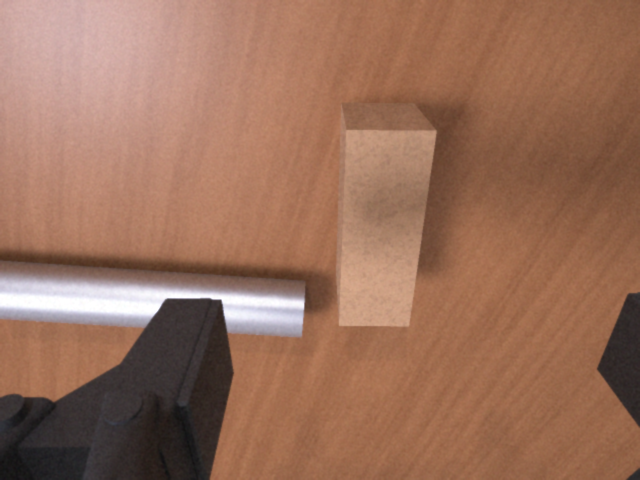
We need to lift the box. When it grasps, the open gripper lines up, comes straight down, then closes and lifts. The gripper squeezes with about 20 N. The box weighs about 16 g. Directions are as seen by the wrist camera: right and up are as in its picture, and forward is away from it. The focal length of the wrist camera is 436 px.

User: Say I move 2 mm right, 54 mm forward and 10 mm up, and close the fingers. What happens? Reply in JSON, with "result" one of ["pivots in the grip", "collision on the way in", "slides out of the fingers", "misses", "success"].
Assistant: {"result": "misses"}

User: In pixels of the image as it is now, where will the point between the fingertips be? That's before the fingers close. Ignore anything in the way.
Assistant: (386, 265)

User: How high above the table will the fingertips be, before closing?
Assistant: 42 mm
